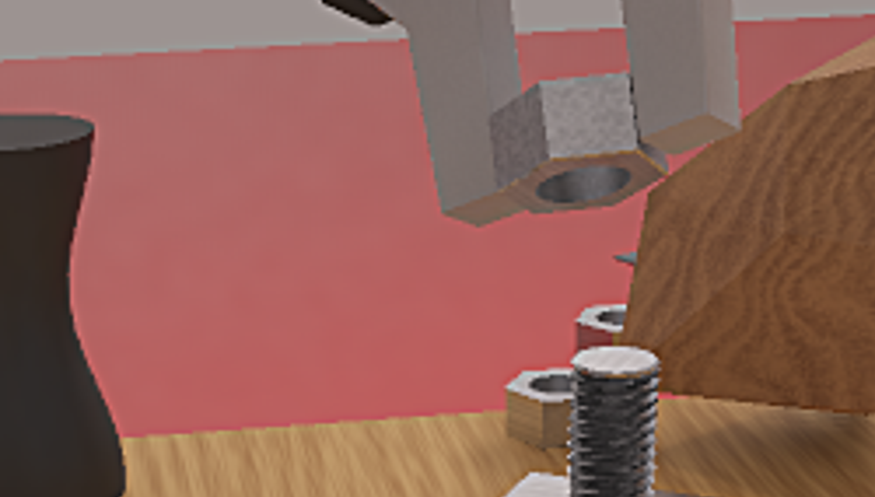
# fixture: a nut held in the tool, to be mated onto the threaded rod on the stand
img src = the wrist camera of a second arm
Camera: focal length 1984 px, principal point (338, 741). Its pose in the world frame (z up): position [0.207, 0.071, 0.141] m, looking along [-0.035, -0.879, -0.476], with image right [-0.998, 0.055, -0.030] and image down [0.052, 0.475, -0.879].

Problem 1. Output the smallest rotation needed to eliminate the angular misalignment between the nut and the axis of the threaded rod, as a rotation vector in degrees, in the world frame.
[-33, -4, 0]
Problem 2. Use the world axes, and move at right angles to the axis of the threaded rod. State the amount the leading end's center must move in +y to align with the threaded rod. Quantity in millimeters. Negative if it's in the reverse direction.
3.0
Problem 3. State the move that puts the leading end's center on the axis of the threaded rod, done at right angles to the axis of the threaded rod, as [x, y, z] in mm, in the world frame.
[-4.4, 3.0, 0.0]
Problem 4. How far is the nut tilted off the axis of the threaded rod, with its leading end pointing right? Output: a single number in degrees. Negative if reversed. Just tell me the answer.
9
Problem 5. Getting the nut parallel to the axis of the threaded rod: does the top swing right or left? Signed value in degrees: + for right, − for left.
9
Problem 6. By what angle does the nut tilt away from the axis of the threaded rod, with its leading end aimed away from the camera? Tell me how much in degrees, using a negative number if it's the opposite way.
-32
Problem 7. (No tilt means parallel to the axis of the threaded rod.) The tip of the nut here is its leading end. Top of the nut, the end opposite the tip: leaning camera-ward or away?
Away
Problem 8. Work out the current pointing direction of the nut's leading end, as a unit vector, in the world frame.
[-0.06, 0.55, -0.83]
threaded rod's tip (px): (615, 359)
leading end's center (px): (583, 184)
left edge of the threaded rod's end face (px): (571, 358)
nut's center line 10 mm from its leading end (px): (573, 109)
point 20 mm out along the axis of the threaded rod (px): (621, 206)
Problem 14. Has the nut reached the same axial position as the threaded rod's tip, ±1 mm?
no
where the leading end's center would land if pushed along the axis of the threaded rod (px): (578, 353)
